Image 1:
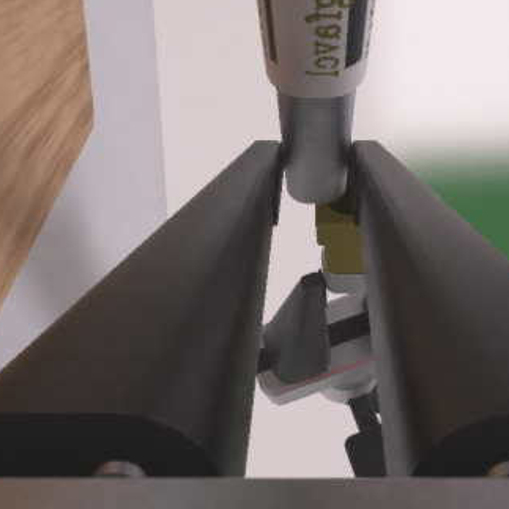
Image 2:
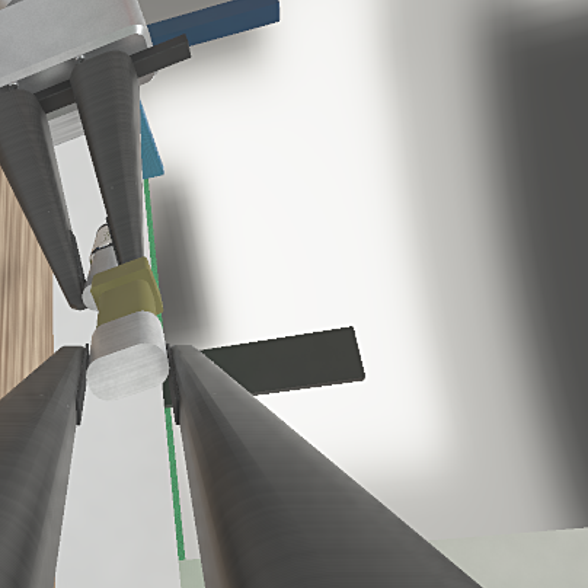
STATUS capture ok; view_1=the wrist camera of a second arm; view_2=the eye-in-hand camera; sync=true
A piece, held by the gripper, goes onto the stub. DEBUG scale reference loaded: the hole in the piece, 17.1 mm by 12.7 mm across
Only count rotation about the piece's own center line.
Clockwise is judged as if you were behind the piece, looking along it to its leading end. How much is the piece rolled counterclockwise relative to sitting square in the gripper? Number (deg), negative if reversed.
+20

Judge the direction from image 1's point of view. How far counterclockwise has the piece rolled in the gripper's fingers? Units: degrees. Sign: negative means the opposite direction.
-20

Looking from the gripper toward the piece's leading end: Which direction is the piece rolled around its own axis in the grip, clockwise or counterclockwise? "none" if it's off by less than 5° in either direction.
Counterclockwise
